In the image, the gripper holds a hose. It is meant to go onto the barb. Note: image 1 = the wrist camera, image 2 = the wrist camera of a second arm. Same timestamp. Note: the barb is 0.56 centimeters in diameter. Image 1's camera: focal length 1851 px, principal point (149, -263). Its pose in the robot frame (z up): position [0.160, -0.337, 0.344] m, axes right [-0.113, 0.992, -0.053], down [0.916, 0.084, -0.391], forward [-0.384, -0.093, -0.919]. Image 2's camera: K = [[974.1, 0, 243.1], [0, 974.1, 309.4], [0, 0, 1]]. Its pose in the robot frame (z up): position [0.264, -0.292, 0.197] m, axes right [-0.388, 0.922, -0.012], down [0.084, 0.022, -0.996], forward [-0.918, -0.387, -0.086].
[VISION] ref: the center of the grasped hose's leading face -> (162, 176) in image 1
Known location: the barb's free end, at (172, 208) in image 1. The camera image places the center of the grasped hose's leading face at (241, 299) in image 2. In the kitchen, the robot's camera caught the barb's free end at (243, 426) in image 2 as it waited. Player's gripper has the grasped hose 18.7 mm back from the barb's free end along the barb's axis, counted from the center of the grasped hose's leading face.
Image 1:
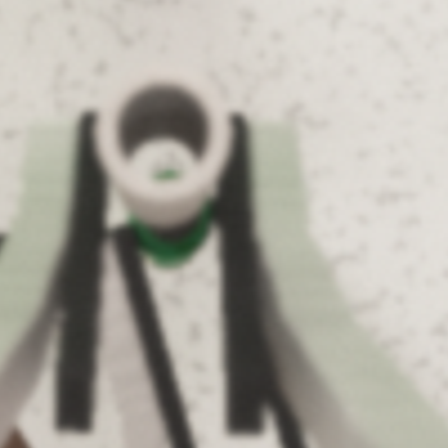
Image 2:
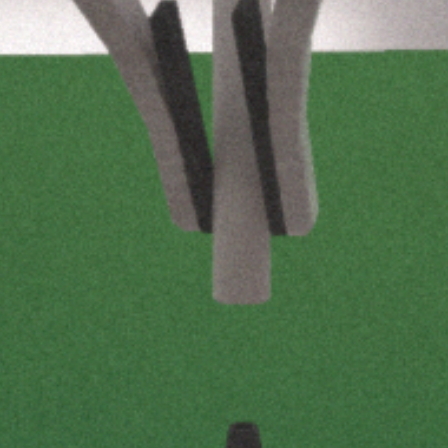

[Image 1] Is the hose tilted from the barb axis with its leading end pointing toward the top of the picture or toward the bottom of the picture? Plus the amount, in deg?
0°
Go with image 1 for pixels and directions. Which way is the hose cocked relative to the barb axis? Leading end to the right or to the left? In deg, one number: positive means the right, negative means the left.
0
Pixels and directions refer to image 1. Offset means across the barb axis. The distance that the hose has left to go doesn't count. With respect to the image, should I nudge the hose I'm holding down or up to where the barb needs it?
down
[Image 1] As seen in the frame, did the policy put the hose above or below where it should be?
Above
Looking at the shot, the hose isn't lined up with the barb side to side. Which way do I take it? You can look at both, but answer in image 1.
Right
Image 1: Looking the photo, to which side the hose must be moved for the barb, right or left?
Right
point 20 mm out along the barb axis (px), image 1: (173, 198)
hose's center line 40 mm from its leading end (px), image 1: (163, 136)
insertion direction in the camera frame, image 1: [0.01, 0.29, 0.96]
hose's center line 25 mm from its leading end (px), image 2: (242, 125)
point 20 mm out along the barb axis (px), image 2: (243, 293)
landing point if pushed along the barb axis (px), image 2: (241, 422)
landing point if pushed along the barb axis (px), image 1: (163, 188)
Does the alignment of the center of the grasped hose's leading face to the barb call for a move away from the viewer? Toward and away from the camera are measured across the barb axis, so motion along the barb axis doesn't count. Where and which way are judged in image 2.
no
